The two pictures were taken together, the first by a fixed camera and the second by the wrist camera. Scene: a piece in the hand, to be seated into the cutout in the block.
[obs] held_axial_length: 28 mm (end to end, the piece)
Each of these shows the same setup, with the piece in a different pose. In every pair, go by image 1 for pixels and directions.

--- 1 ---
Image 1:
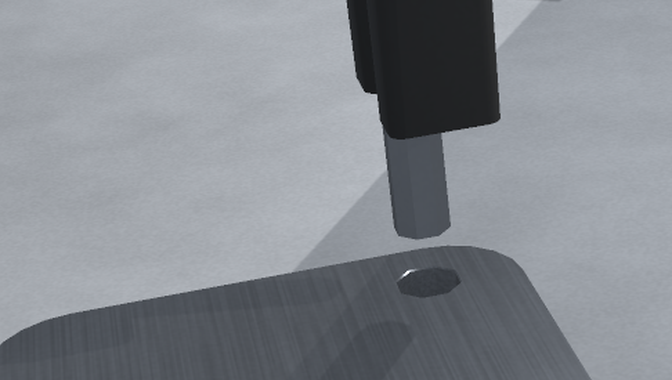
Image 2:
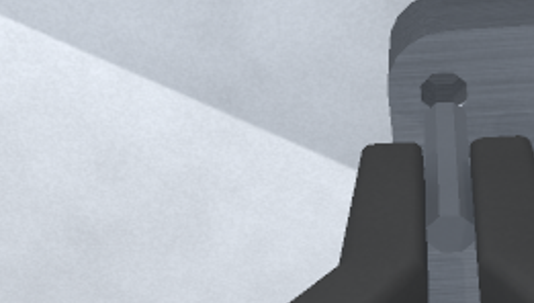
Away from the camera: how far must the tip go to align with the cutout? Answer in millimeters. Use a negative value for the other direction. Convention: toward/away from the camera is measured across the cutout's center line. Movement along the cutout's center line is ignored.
0

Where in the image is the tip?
[422, 226]

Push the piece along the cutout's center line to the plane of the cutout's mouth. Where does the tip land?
[428, 281]

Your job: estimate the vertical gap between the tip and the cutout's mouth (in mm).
8 mm

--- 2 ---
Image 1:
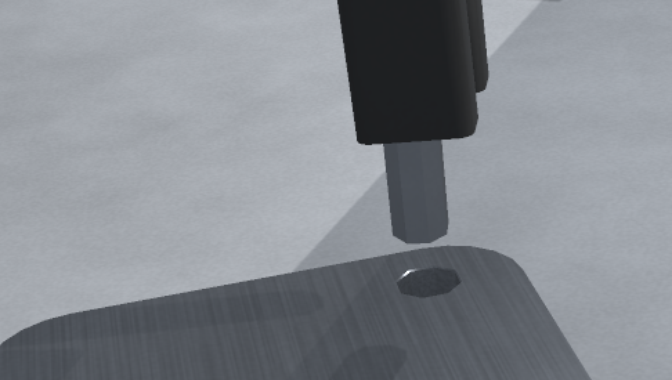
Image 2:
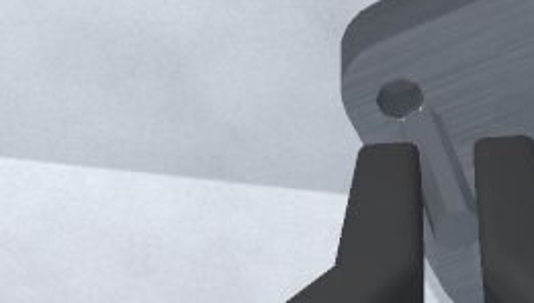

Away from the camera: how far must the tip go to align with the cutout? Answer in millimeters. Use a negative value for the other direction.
3

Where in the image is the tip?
[420, 228]

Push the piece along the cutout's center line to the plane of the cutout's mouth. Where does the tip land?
[427, 292]

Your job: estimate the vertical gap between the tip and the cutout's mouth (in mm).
9 mm

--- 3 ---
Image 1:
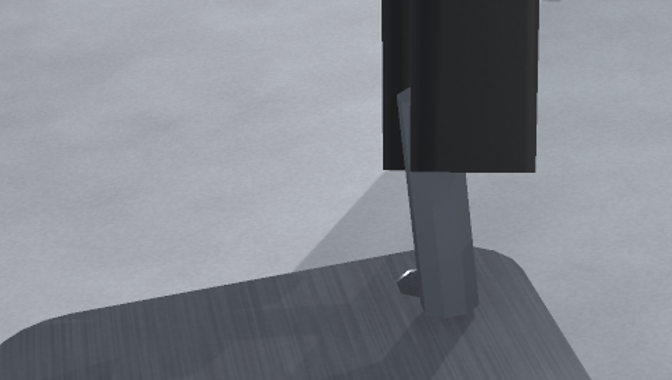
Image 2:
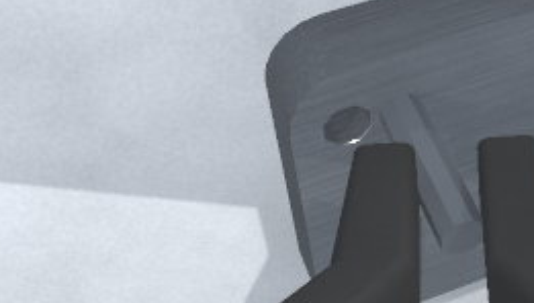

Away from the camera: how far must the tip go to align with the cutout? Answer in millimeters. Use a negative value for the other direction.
9

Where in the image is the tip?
[449, 304]

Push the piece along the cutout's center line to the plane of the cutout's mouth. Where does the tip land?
[450, 310]

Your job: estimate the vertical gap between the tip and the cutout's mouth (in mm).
1 mm
